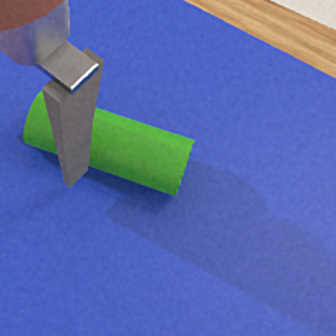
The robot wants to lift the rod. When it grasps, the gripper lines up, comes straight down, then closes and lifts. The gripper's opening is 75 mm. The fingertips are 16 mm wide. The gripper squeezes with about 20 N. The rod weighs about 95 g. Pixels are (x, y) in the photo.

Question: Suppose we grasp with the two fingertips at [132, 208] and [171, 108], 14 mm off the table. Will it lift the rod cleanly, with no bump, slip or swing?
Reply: Yes.
